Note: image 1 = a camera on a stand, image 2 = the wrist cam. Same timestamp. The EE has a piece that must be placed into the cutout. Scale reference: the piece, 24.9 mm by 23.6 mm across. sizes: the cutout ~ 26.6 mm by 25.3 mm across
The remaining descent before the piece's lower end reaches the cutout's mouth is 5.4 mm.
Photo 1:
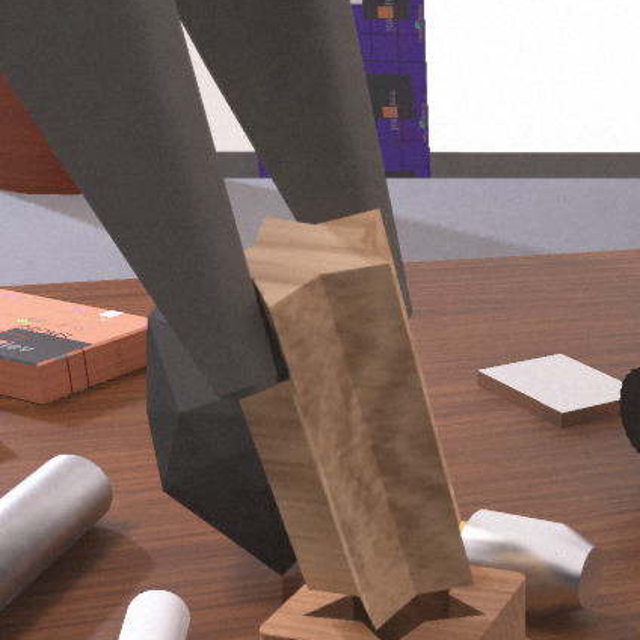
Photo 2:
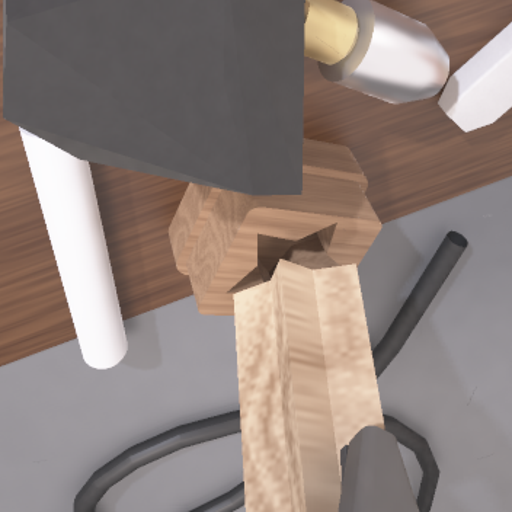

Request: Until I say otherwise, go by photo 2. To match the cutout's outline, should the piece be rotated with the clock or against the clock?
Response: against
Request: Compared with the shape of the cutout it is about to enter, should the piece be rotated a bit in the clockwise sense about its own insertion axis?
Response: No
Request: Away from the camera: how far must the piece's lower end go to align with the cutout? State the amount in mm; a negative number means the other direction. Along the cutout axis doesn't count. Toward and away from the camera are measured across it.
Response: 0.0
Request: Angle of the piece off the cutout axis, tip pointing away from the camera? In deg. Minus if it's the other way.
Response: -10
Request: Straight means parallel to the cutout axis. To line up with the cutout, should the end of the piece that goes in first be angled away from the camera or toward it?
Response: away
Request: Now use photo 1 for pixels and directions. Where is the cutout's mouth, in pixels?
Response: (397, 601)
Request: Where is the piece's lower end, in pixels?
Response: (396, 568)
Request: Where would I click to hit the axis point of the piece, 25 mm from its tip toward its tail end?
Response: (354, 430)
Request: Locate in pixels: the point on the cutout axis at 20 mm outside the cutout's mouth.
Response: (391, 477)
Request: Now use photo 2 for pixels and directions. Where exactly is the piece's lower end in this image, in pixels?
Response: (300, 287)
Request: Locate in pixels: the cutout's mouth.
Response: (291, 267)
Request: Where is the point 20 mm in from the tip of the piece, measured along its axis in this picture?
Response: (312, 388)
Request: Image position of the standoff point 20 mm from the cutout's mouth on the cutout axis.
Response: (323, 348)
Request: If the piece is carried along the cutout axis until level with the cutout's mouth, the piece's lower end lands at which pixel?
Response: (291, 267)
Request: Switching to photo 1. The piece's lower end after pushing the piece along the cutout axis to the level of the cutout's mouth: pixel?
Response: (398, 601)
